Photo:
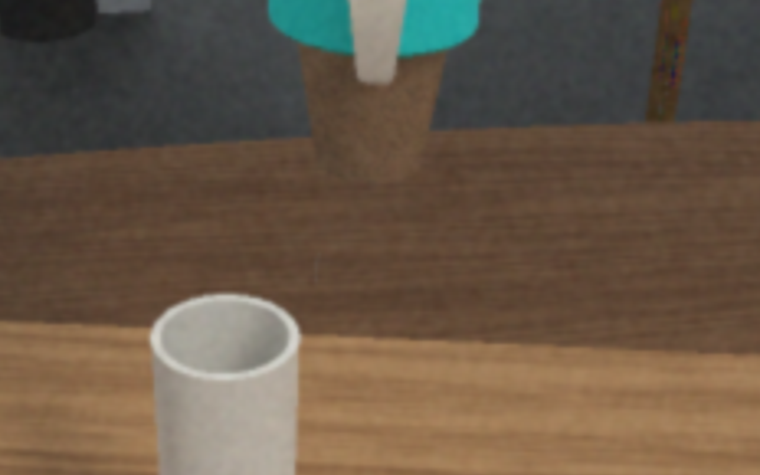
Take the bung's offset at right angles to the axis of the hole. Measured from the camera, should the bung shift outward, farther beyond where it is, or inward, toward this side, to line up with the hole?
Outward
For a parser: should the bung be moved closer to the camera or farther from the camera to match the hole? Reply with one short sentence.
It should be moved farther from the camera.
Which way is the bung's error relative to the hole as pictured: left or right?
Right
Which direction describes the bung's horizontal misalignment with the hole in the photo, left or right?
Right
